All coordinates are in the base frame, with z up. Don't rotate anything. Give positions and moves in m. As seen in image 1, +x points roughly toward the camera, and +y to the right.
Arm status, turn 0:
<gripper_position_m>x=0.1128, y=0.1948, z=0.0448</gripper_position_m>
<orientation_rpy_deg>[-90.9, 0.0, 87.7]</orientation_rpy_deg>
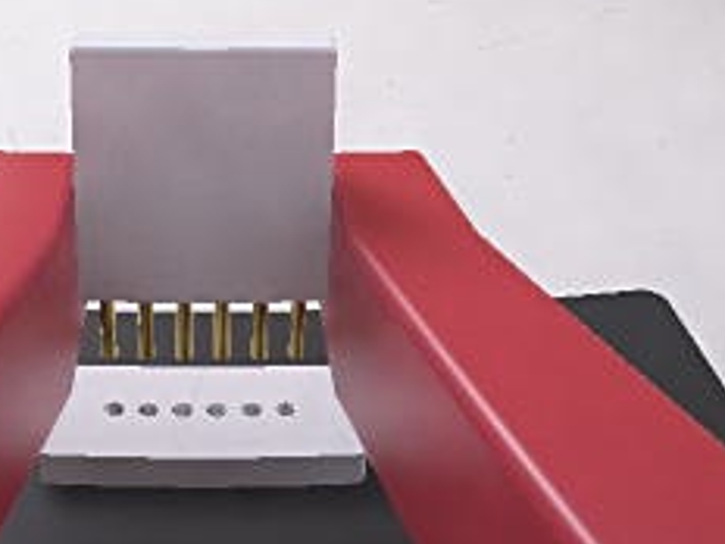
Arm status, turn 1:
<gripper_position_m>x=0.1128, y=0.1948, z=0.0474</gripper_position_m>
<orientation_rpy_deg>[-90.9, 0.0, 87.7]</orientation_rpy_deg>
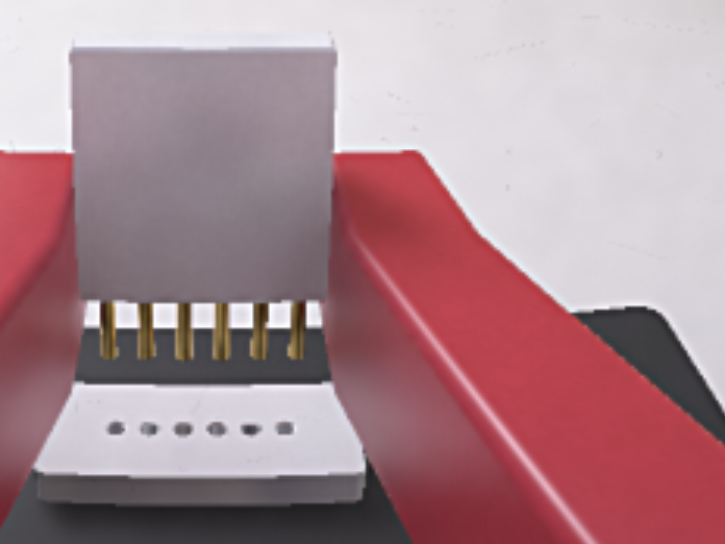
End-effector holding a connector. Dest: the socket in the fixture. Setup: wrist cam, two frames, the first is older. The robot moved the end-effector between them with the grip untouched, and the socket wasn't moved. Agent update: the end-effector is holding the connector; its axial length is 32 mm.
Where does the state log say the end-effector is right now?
x=0.1128, y=0.1948, z=0.0474
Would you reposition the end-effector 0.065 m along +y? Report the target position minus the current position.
x=0.0000, y=0.0650, z=0.0000
